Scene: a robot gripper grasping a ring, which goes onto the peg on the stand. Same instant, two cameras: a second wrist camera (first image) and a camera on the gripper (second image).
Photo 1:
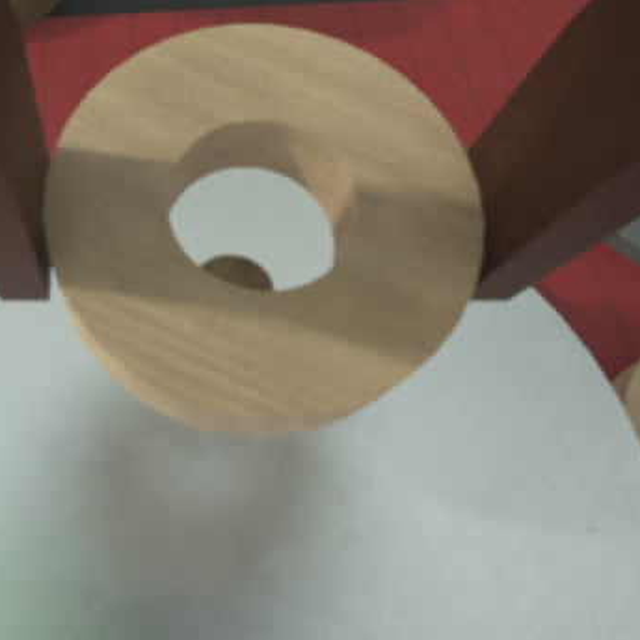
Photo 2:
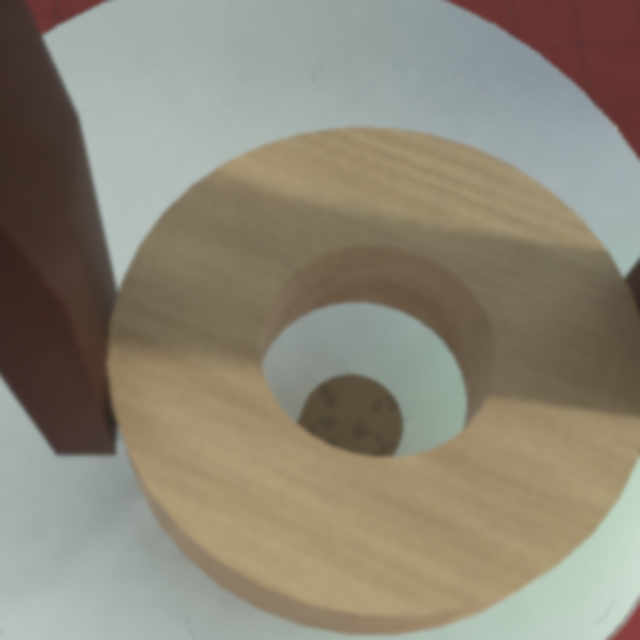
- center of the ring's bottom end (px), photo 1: x=248, y=242
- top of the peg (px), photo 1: x=231, y=290
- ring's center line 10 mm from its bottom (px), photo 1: x=260, y=205
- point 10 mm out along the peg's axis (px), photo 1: x=239, y=252
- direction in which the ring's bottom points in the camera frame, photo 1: [0.00, 0.33, 0.94]
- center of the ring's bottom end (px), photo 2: x=361, y=395
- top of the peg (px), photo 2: x=351, y=423
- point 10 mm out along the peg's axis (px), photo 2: x=365, y=402
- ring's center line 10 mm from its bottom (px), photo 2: x=376, y=351
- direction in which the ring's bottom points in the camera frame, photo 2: [0.00, 0.33, 0.94]
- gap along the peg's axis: 12.7 mm
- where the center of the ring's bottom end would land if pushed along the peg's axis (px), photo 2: x=344, y=422
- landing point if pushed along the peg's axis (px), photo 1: x=238, y=291
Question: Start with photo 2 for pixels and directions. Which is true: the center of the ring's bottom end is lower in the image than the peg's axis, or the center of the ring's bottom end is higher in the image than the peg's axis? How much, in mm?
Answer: higher, 0.2 mm
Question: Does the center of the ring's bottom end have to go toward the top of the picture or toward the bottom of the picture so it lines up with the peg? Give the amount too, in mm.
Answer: down, 0.2 mm
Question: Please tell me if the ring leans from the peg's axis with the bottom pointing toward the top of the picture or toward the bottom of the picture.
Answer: down
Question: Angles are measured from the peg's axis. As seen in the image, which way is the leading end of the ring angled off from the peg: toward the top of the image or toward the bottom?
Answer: bottom
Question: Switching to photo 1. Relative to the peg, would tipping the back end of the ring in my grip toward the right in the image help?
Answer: No
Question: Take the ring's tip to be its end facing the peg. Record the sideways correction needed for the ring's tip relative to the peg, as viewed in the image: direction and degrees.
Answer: Right, 2.7°
